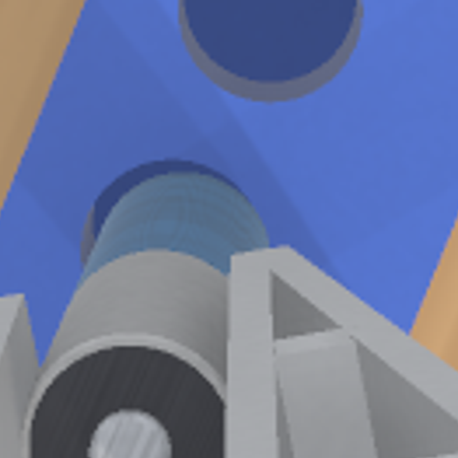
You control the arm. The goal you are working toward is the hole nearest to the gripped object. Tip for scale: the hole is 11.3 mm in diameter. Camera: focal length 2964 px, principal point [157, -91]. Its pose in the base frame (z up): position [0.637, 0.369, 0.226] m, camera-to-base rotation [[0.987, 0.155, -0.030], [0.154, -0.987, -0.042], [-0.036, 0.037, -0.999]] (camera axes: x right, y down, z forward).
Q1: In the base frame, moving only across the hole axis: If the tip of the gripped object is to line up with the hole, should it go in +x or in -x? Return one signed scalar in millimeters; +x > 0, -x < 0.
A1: -0.8
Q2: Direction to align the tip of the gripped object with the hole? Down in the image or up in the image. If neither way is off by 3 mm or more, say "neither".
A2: neither
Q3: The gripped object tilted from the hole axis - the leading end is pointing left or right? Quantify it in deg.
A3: right, 2°
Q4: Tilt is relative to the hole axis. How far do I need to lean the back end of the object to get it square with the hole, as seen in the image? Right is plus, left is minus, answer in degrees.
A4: 2°
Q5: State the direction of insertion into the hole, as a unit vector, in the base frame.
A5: [0.00, 0.00, -1.00]
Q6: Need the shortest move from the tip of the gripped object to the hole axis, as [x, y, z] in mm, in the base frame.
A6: [-0.8, -0.1, 0.0]
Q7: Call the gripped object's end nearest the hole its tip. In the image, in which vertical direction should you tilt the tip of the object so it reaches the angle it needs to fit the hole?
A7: Down
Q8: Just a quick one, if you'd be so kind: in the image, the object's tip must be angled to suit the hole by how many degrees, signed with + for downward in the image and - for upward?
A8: +3°
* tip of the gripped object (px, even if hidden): [184, 256]
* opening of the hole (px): [172, 251]
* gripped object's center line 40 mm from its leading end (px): [137, 425]
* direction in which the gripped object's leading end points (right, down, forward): [0.06, -0.08, 0.99]
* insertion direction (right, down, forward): [0.04, -0.04, 1.00]
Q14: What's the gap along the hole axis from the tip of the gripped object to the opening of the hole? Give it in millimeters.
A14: Hard to tell from nearly end-on: probably 0 to 13 mm. A look from the side would help.
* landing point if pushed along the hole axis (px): [185, 250]
